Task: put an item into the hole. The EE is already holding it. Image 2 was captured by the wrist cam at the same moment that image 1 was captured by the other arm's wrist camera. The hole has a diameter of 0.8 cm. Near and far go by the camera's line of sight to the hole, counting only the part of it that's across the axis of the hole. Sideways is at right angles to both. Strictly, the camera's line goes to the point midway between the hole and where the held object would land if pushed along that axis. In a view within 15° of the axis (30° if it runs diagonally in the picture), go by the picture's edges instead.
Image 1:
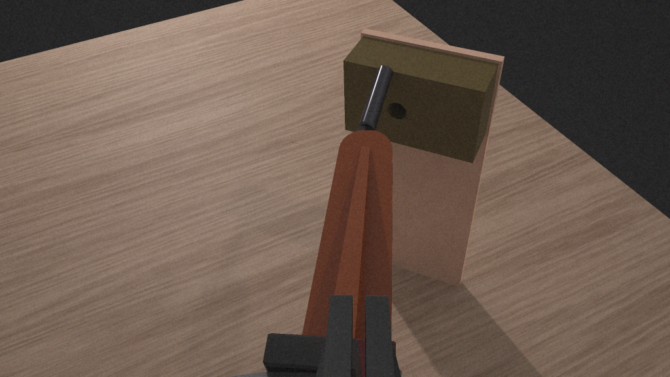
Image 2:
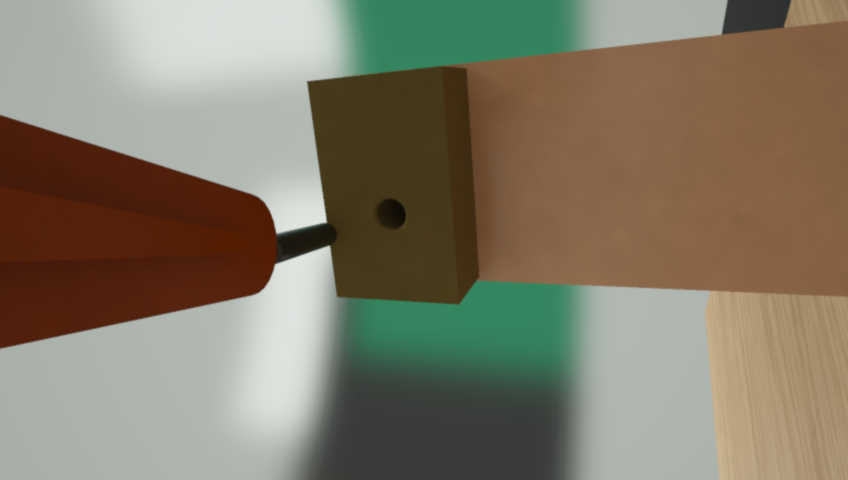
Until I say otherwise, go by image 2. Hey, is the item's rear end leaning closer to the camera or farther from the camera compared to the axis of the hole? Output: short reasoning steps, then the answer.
Leading end at (326, 234)
20 mm back along its center line: (291, 244)
If it were straight, that would be at (282, 257)
The difference has a component of 13.7 px closer to the camera
At about 3.46 px/mm, that's 13.7 / 3.46 = 4.0 mm
Its rear end leans asin(4.0 / 20) = 12° that way, so its leading end points farther from the camera
Answer: Closer
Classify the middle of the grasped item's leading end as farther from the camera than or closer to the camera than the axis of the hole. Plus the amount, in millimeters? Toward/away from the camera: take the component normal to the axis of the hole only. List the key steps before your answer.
Image 2: leading end at (326, 234), hole at (390, 214)
Image 1: leading end at (385, 70), hole at (396, 112)
Let g be the gap along the axis, d the offset away from image 2's camera, and s the offset downward in image 2
s ≈ -3.5 mm
In image 2 it looks 17.2 mm out along the axis: 0.47 g + 0.88 d + 0.03 s = 17.2
In image 1 it looks -11.2 mm out along the axis: 0.65 g - 0.5 d + 0.57 s = -11.2
Solving: g = 0.7 mm, d = 19.3 mm
Answer: 19.3 mm farther
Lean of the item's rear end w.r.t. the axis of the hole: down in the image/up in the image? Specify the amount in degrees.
4 degrees up
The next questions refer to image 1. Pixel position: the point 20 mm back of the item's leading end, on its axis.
(373, 106)
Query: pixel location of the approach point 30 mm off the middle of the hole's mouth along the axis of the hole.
(368, 156)
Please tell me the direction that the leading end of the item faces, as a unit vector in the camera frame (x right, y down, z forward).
[0.26, -0.78, 0.57]
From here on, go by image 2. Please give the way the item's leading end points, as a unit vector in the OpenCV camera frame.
[0.21, -0.12, 0.97]
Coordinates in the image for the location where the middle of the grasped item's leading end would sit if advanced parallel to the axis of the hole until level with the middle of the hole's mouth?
(327, 233)
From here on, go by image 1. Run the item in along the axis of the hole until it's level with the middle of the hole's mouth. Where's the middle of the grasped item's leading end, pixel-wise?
(386, 69)
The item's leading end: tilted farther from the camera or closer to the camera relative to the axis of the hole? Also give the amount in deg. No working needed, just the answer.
4 degrees closer
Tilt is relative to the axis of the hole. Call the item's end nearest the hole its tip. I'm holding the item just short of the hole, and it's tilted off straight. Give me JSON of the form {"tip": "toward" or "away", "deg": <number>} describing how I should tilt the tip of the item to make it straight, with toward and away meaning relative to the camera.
{"tip": "away", "deg": 4}
